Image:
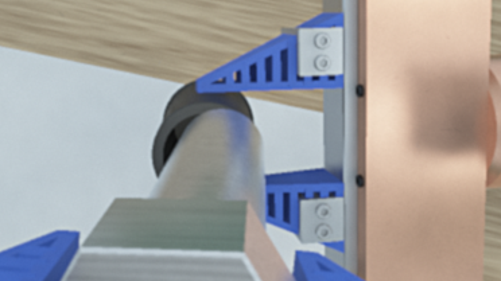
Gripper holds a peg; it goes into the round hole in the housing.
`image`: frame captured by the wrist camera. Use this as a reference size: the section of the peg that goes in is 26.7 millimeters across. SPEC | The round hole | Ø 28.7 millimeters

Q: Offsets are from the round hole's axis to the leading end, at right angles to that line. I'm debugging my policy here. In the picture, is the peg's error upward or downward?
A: Upward
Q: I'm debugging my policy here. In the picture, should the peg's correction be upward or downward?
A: Downward
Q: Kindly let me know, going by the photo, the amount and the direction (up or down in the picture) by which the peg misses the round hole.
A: Up, 4.0 mm
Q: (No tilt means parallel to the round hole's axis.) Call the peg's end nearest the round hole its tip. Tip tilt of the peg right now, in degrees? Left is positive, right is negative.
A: -4°
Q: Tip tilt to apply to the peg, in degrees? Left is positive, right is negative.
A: +4°
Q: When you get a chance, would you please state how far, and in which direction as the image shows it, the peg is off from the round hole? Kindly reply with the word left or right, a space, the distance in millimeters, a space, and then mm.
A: right 5.6 mm
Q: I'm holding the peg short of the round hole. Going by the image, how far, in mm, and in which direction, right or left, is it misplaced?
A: 5.6 mm, right
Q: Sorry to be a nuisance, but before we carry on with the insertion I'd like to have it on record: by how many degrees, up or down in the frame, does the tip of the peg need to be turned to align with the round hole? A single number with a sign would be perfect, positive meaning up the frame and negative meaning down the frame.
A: -2°
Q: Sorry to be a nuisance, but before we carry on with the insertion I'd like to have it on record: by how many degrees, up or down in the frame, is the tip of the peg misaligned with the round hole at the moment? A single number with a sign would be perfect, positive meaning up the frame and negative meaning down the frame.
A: +2°
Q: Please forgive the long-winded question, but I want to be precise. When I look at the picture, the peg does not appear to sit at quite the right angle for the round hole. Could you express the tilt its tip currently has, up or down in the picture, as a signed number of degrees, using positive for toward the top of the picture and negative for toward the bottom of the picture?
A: +2°
